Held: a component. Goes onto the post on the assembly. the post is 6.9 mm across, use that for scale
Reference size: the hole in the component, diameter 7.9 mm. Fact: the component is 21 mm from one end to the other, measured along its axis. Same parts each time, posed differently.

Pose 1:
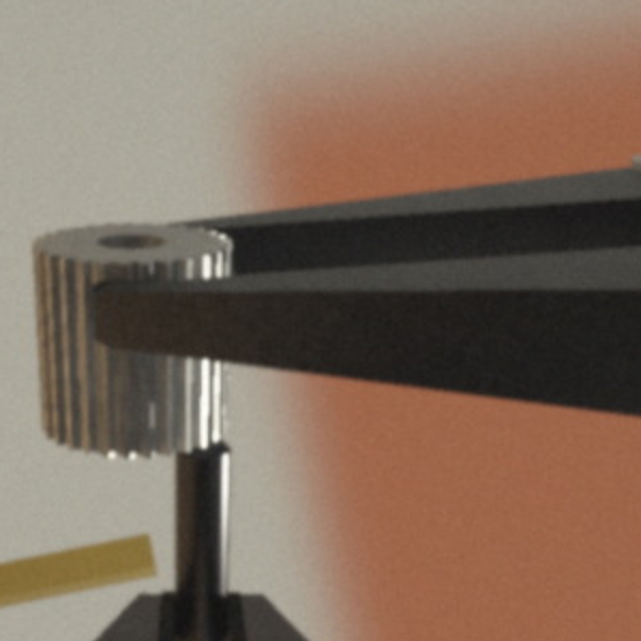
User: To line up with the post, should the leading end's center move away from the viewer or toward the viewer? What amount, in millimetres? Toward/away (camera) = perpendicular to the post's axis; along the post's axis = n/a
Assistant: away, 3 mm
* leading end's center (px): [134, 423]
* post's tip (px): [202, 440]
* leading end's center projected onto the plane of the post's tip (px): [134, 449]
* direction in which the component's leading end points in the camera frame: [0.00, 0.90, 0.43]
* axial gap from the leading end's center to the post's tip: 3 mm

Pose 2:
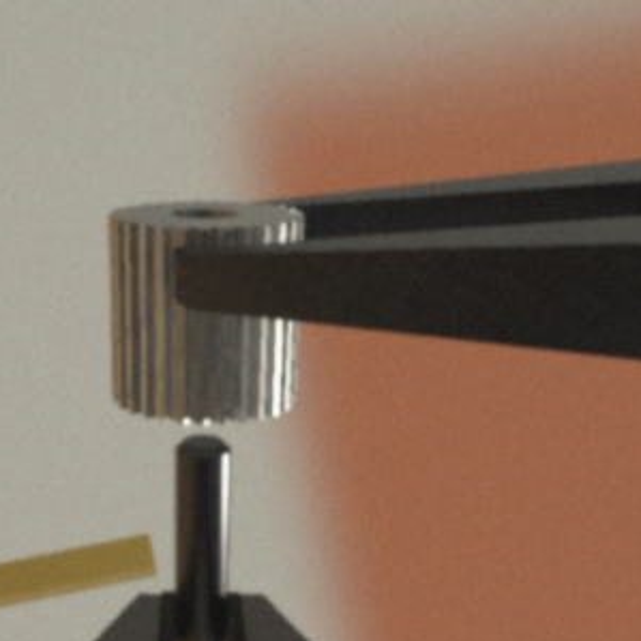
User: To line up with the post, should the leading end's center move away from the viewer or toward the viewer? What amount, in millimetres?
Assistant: 0 mm
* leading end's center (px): [203, 396]
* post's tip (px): [202, 440]
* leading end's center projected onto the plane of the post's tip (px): [202, 440]
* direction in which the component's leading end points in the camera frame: [0.00, 0.92, 0.39]
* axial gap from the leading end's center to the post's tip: 6 mm

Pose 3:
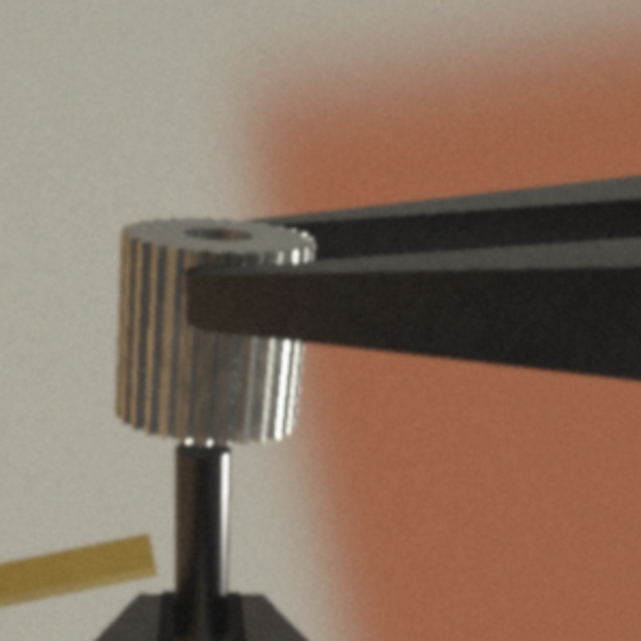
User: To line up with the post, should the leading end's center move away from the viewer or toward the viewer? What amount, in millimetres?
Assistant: 0 mm
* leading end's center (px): [205, 414]
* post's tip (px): [202, 440]
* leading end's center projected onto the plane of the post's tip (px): [205, 441]
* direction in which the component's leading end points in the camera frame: [-0.05, 0.91, 0.41]
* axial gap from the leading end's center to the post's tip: 3 mm

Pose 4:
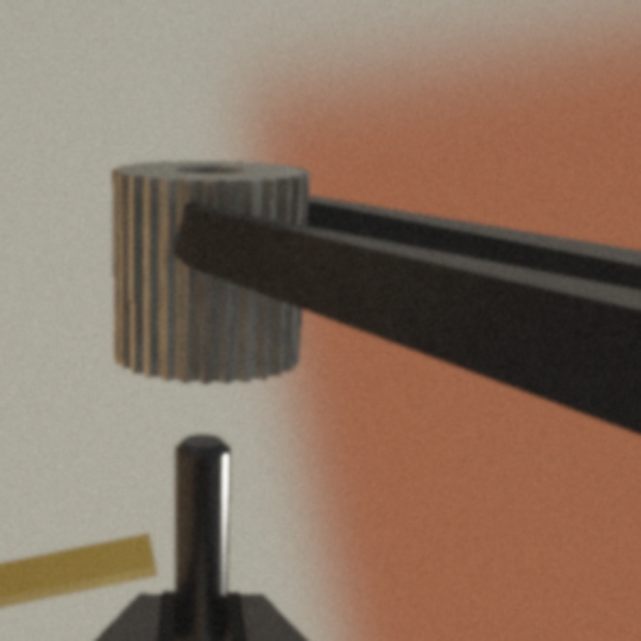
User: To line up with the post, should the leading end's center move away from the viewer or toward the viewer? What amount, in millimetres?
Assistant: 0 mm
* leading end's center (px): [206, 358]
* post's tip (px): [202, 440]
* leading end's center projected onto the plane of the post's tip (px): [205, 441]
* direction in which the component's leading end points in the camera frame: [-0.01, 0.92, 0.39]
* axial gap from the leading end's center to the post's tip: 10 mm

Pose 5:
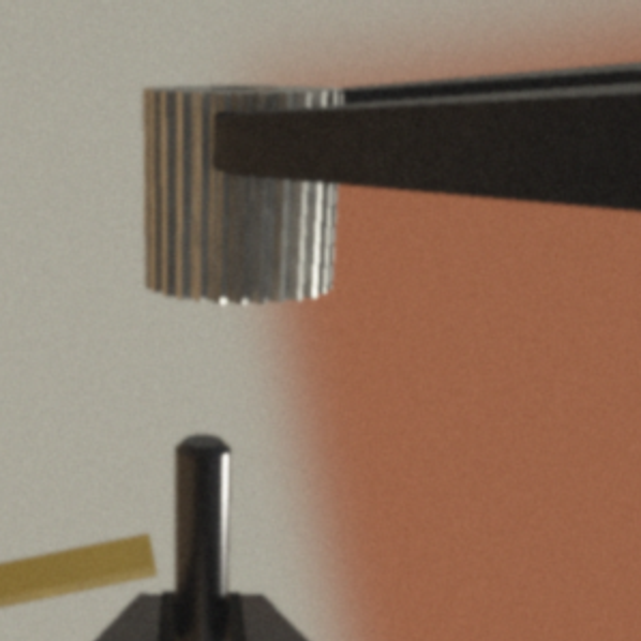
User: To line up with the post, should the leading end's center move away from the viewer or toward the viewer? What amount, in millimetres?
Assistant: toward, 2 mm
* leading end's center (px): [238, 283]
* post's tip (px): [202, 440]
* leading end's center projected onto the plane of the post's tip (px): [234, 434]
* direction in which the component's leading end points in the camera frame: [0.00, 0.92, 0.39]
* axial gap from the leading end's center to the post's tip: 18 mm

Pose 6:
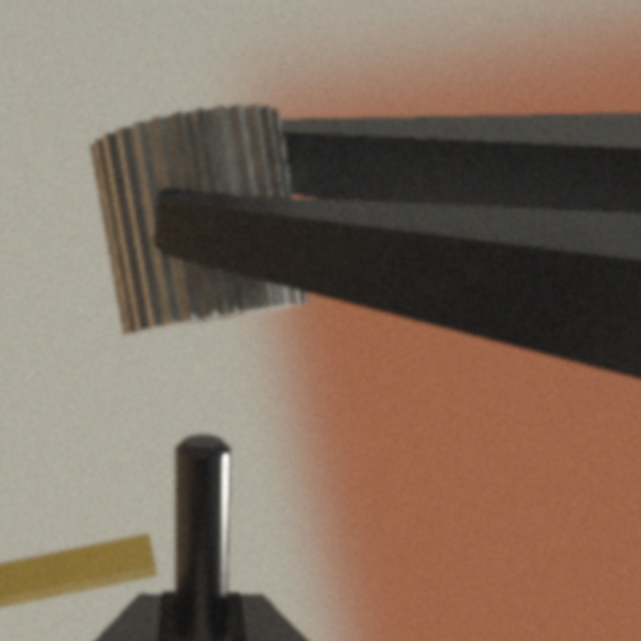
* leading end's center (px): [215, 318]
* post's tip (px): [202, 440]
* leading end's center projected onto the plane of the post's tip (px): [213, 440]
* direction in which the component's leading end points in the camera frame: [0.17, 0.98, 0.14]
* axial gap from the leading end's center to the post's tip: 15 mm

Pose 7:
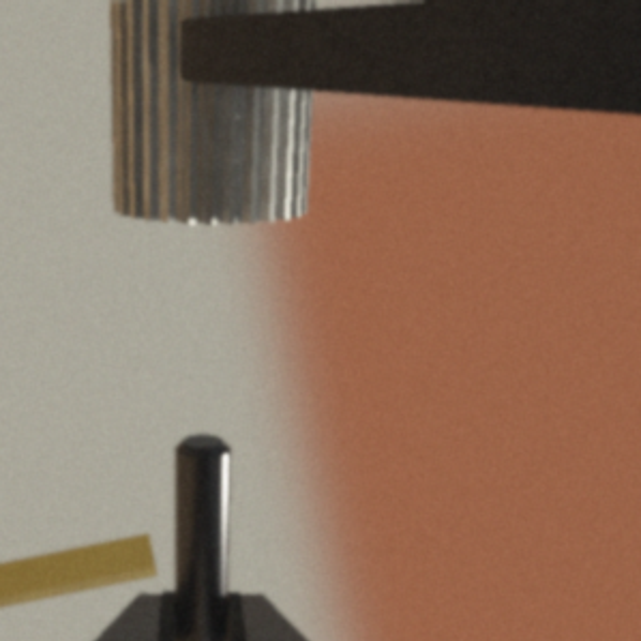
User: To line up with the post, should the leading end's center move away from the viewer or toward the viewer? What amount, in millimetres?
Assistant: toward, 1 mm
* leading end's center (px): [209, 209]
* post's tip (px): [202, 440]
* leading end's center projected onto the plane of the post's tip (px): [207, 437]
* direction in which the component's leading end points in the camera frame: [0.00, 0.92, 0.40]
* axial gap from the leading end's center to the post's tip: 27 mm

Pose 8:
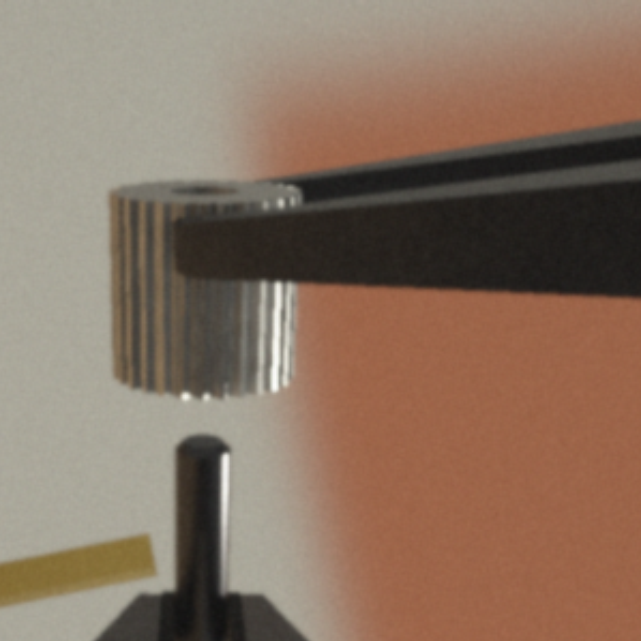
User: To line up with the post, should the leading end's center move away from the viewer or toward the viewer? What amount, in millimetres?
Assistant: toward, 2 mm
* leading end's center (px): [202, 372]
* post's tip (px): [202, 440]
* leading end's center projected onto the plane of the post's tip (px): [202, 433]
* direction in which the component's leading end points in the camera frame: [0.00, 0.92, 0.39]
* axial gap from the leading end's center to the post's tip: 8 mm
